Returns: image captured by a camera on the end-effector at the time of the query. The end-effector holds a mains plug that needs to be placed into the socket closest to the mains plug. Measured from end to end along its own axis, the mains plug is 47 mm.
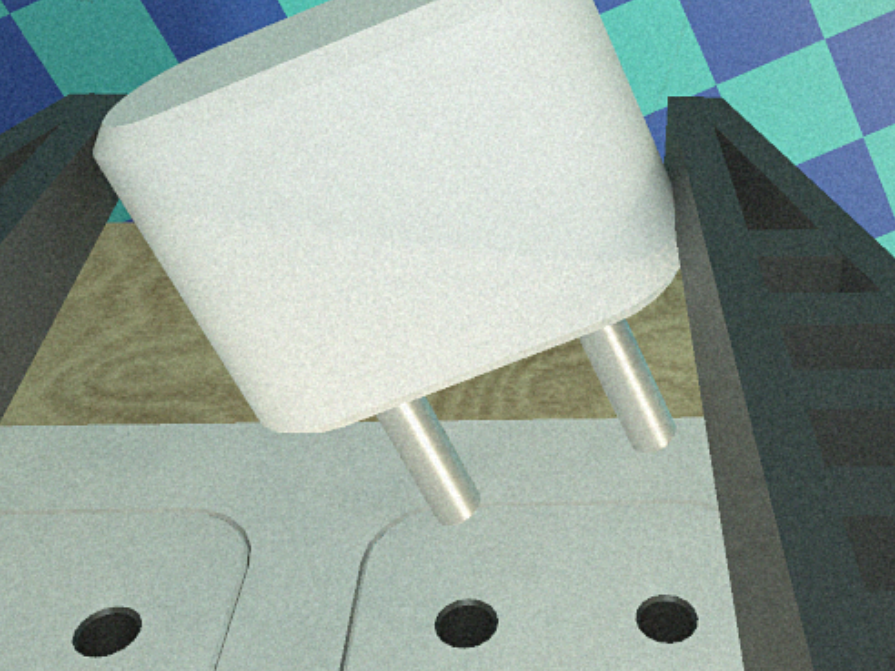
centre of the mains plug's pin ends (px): [557, 475]
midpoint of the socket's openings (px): [567, 620]
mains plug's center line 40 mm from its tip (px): [358, 97]
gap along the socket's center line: 17 mm
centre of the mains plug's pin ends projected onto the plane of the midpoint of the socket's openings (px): [555, 619]
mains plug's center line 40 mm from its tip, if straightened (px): [563, 57]
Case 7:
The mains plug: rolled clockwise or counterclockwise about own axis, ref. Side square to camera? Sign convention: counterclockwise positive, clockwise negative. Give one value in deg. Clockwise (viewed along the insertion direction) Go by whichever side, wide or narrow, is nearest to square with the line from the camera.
-17
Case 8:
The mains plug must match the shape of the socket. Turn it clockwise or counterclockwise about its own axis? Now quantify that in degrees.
0 degrees
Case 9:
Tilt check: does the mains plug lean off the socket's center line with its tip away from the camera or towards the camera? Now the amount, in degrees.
away, 1 degree
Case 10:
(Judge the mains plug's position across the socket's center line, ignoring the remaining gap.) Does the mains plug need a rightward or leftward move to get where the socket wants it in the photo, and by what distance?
Rightward, 1 mm
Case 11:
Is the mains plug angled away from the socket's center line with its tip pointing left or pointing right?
right
